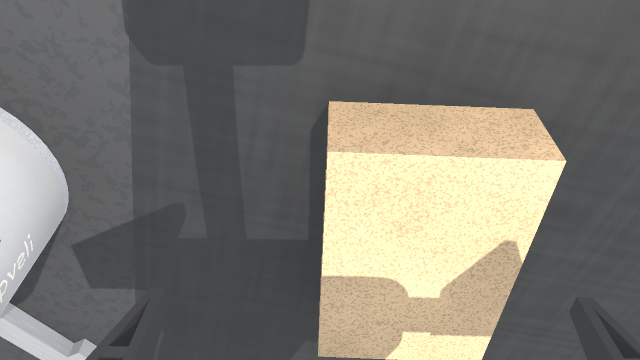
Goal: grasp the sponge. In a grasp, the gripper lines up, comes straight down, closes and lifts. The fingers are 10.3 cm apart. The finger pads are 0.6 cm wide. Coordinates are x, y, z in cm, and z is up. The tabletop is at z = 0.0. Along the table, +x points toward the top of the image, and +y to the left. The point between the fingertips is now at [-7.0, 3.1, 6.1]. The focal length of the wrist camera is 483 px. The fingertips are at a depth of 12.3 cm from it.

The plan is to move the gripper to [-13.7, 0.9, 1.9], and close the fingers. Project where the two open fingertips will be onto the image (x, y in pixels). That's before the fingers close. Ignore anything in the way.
[281, 316] and [536, 322]

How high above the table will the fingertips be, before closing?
1.9 cm

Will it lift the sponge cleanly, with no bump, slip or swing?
Yes.

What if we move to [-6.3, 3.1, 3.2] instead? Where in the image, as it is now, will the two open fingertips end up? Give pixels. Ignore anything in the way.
[188, 200] and [543, 206]
